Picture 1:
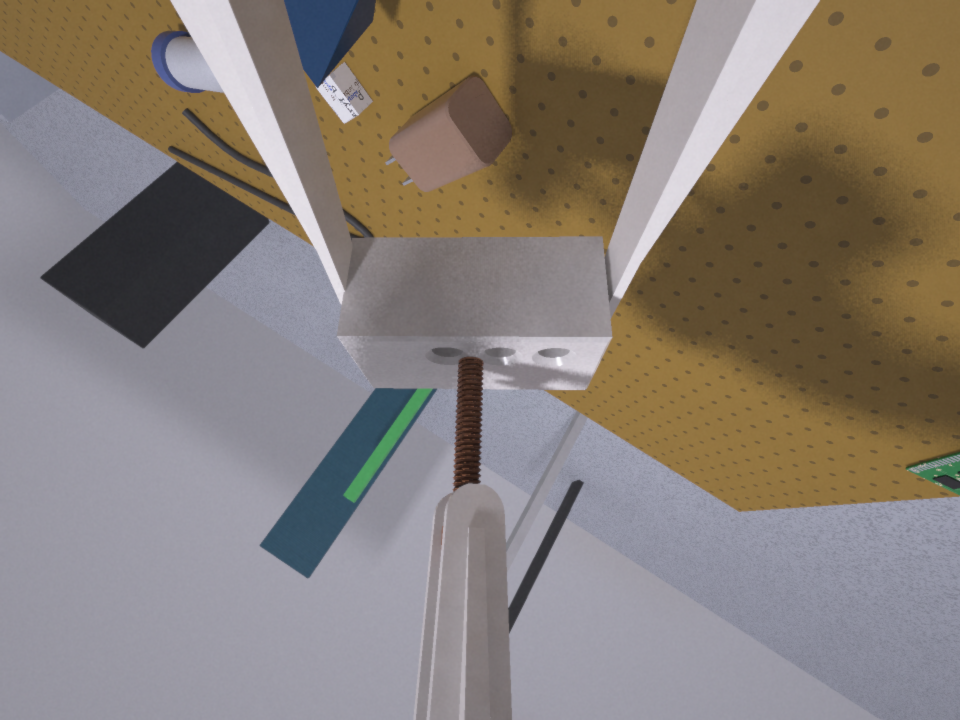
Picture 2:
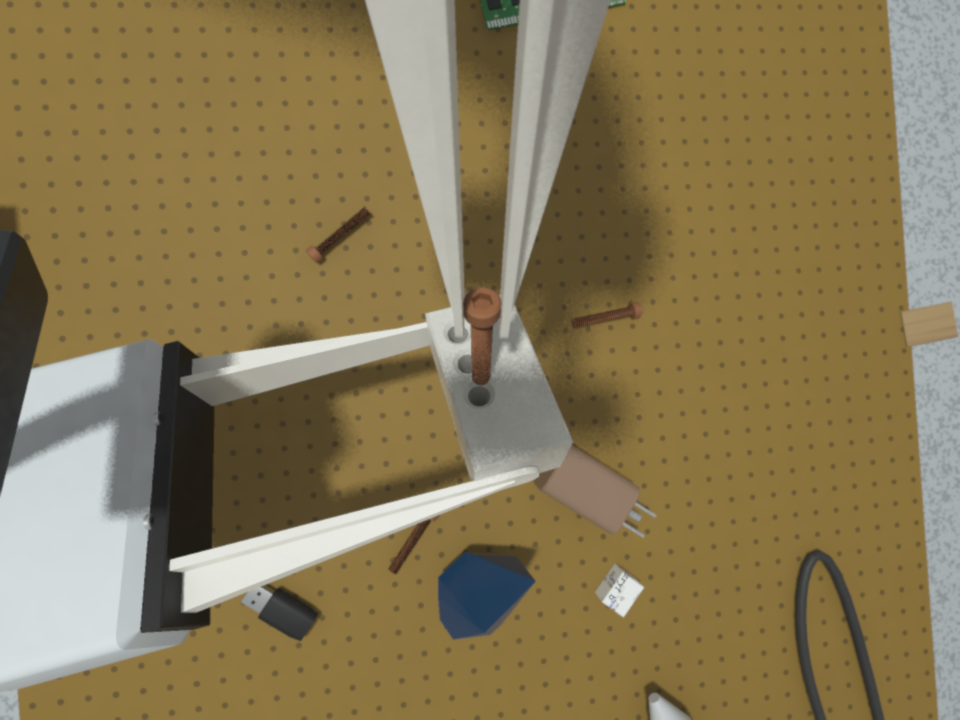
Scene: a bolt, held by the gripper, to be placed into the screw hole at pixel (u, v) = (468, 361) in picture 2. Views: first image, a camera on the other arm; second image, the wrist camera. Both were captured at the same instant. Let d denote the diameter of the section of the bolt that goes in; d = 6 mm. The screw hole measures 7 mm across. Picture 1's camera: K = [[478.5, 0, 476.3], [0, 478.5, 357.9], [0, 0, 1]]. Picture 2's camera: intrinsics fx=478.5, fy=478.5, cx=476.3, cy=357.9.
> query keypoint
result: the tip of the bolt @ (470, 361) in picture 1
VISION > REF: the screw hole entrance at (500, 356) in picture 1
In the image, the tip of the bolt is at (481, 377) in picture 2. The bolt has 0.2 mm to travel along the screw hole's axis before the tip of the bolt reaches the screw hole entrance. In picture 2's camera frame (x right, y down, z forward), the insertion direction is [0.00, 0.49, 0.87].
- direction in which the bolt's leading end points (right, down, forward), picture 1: [0.03, -0.92, 0.40]
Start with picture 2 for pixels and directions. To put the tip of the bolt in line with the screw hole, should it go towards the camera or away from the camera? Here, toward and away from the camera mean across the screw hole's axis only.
away
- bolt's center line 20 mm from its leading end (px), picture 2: (481, 345)
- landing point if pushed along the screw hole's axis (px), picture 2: (481, 377)
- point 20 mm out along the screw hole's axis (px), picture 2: (467, 328)
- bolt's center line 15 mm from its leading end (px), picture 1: (468, 425)
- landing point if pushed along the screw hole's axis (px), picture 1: (470, 360)
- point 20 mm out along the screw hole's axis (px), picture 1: (499, 445)
